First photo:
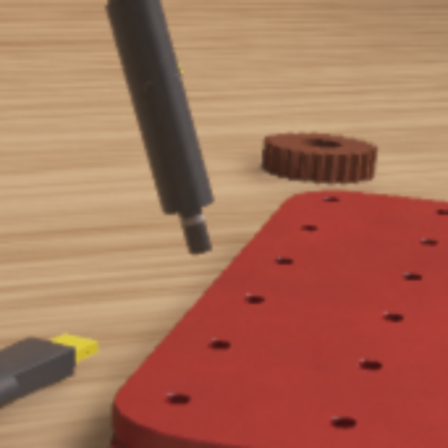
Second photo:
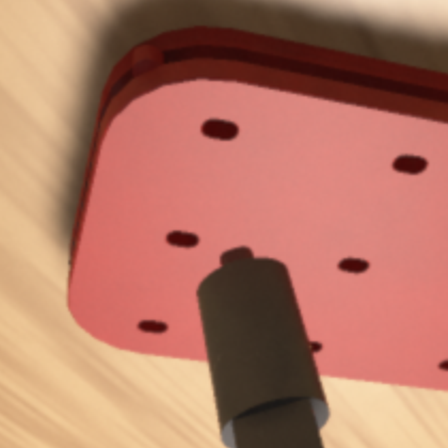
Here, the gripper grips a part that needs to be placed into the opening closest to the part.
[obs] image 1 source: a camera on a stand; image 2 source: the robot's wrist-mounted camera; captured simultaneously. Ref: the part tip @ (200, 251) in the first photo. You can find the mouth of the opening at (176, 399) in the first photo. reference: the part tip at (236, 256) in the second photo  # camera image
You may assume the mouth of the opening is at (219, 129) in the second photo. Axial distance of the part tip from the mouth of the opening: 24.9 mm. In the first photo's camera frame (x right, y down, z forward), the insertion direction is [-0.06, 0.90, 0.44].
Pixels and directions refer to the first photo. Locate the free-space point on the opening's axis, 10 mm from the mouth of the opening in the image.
(181, 342)
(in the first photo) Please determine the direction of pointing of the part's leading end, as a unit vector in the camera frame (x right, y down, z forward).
[0.28, 0.90, 0.34]
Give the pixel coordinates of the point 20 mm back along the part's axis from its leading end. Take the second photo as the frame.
(253, 330)
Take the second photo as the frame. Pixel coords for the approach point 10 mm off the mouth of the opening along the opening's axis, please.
(221, 175)
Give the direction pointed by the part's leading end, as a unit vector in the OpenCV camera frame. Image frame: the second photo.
[-0.16, -0.63, 0.76]
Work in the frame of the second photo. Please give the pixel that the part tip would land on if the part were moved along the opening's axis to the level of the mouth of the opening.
(231, 139)
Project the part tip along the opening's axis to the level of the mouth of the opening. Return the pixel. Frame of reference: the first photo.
(189, 396)
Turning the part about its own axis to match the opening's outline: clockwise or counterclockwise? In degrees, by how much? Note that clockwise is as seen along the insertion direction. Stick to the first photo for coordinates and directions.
28.9 deg clockwise
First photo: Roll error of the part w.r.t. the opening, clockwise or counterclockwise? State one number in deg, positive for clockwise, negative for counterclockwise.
-28.9
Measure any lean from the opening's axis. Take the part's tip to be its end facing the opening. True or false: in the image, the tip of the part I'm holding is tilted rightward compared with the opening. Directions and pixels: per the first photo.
True
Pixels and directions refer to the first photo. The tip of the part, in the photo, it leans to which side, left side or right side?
right
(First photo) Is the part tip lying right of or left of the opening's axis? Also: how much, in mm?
2.1 mm right
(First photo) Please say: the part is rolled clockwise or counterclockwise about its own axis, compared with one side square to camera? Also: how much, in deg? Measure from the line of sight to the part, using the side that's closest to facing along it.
Unclear from this view: probably between 14.0 deg clockwise and 23.0 deg counterclockwise. I'd look again from closer, or from another side.
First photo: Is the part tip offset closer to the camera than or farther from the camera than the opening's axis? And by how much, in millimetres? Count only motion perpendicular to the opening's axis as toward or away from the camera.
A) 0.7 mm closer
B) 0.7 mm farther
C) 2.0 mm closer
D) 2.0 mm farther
D
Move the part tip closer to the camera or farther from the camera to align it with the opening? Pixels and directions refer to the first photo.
closer
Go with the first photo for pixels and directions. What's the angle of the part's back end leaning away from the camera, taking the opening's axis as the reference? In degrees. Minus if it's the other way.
4.4
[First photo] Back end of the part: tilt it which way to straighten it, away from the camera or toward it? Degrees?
Toward the camera, 4.4°
